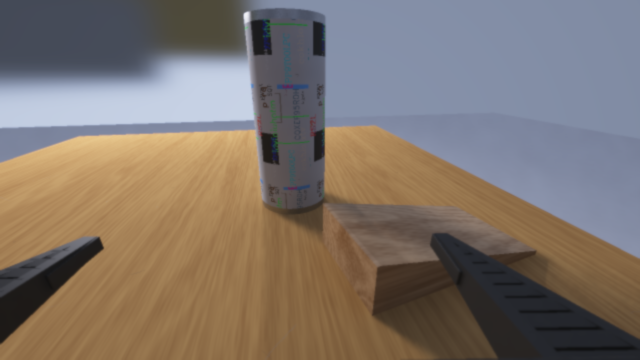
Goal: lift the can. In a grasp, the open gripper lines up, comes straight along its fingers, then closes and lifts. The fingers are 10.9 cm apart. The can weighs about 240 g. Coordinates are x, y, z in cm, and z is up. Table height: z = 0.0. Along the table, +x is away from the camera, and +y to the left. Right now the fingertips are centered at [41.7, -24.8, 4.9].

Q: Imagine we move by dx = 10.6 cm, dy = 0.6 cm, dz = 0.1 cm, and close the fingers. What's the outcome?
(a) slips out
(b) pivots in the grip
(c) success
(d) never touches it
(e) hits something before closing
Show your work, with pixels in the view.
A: Open fingertips: [211, 149] and [364, 148]
Their height above the table: 5.0 cm
Way in: clear.
The fingers overlap it by 0.6 cm from their tips.
They meet a corner or a slope.
That's too steep for friction to hold.
Answer: a

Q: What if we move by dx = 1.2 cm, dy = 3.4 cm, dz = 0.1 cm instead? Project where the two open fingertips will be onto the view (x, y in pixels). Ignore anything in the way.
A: [36, 221] and [329, 218]

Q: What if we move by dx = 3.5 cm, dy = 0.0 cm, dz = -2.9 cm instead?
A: [176, 246] and [393, 244]
